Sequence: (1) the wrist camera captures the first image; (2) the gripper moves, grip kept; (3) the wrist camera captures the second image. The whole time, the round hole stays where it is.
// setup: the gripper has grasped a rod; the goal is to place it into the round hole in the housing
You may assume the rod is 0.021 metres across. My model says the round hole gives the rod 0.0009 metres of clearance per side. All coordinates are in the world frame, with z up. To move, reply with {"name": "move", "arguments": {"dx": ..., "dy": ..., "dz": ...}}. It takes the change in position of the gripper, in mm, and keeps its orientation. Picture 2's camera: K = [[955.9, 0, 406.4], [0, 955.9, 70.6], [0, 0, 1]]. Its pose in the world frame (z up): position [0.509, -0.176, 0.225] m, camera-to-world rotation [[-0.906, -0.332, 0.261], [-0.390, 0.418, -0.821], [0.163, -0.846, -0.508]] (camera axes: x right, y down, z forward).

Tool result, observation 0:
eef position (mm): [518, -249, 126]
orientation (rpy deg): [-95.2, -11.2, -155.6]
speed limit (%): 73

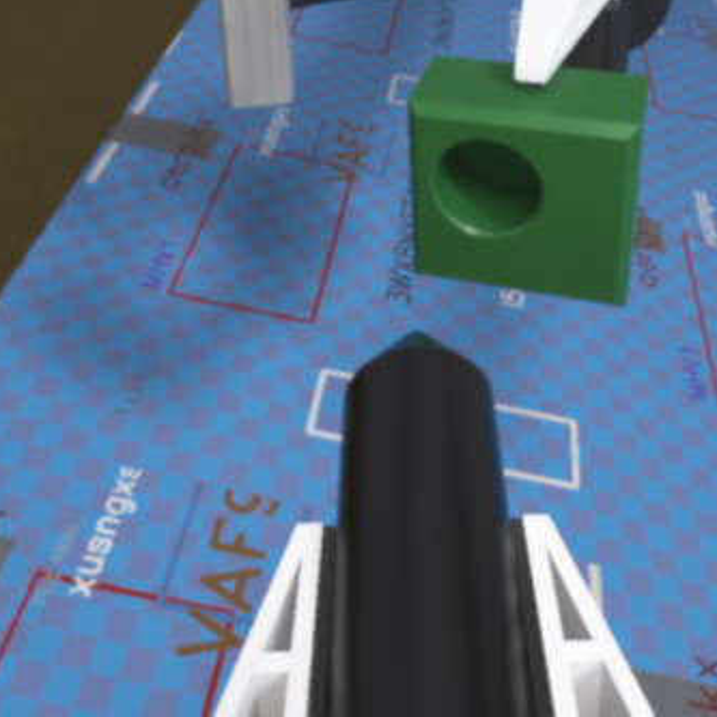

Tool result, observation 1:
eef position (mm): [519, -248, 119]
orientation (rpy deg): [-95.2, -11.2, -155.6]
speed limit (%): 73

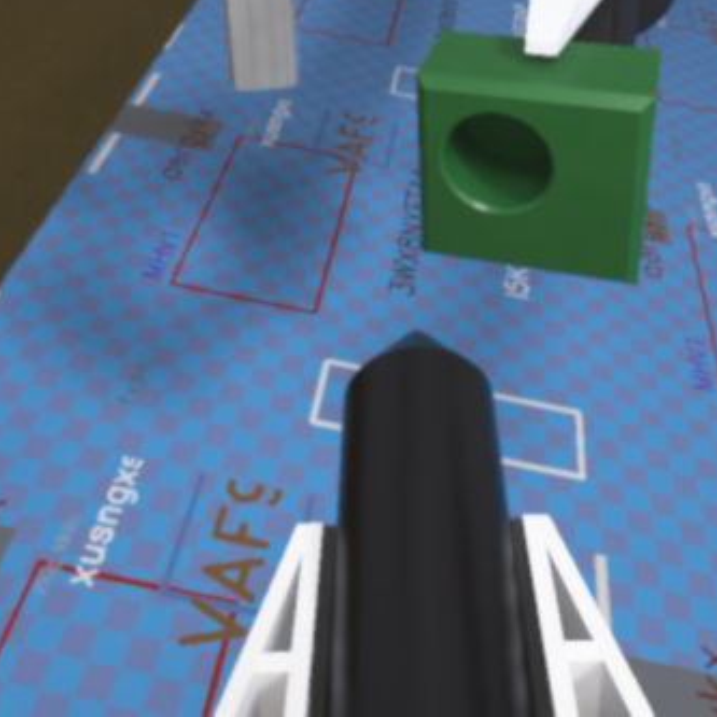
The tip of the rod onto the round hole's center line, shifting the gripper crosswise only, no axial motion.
{"name": "move", "arguments": {"dx": -1, "dy": 0, "dz": -5}}

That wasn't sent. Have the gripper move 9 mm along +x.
{"name": "move", "arguments": {"dx": 9, "dy": 0, "dz": 0}}
